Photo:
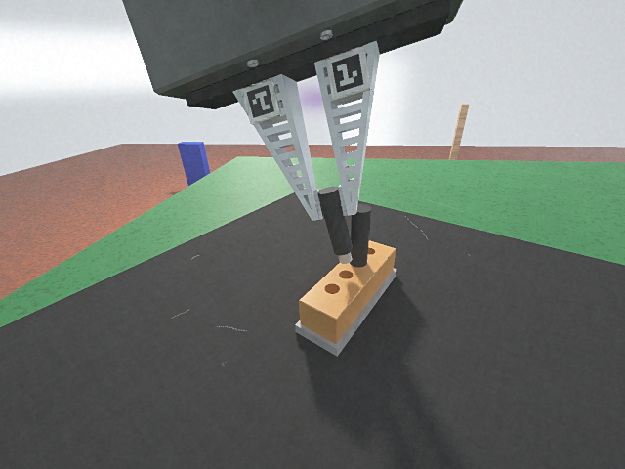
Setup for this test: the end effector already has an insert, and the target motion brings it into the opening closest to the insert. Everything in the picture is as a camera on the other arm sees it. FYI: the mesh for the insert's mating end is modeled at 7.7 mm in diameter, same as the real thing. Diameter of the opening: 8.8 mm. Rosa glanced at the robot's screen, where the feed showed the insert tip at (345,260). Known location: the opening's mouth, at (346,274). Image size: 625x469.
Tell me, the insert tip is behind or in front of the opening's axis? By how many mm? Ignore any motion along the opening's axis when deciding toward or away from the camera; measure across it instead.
Behind, 3.4 mm

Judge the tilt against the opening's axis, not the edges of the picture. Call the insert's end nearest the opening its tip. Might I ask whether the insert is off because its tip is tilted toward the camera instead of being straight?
Yes

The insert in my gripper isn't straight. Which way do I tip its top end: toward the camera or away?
Toward the camera.

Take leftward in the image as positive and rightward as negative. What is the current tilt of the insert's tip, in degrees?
-14°

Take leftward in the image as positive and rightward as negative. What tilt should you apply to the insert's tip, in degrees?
14°

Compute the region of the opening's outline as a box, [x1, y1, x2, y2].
[338, 270, 353, 279]

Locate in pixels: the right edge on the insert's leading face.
(352,259)

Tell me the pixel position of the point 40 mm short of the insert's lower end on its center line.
(330,199)

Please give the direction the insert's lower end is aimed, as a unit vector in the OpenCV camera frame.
[0.26, 0.87, 0.42]

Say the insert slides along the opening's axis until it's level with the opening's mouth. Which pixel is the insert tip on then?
(345,271)

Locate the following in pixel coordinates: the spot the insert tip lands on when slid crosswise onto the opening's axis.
(346,263)

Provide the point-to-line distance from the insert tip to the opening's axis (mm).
3.4 mm
